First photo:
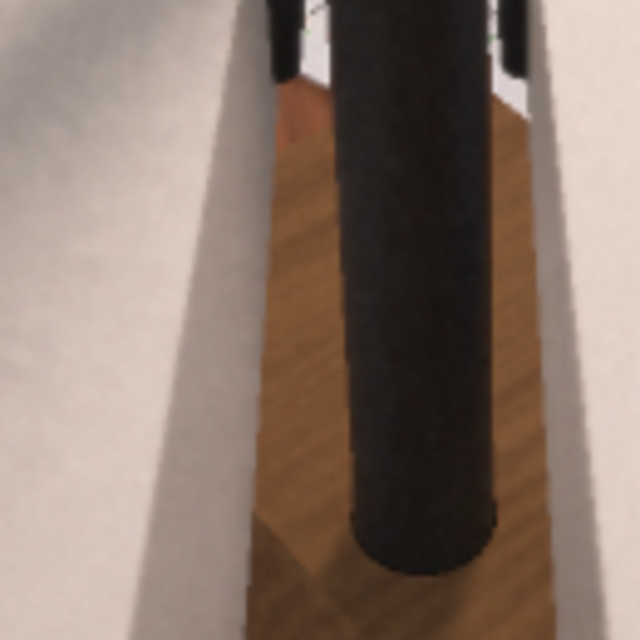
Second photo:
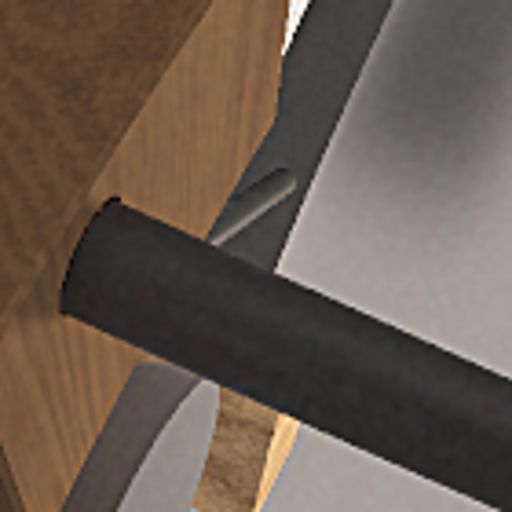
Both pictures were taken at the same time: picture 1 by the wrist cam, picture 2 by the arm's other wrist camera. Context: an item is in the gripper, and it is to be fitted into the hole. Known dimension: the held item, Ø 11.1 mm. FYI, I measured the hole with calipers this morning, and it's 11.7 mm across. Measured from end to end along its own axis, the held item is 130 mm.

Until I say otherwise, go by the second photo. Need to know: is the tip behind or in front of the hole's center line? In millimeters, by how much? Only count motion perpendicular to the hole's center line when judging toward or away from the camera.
0.2 mm in front
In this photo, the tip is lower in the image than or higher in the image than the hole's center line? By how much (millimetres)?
0.1 mm lower
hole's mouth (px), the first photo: (424, 513)
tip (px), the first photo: (424, 514)
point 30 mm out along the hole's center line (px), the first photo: (414, 231)
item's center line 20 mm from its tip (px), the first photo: (418, 331)
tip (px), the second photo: (91, 257)
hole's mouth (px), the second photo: (91, 256)
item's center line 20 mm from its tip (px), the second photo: (288, 347)
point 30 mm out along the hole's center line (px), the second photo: (388, 391)
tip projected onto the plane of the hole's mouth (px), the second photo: (90, 257)
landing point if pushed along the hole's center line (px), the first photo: (424, 515)
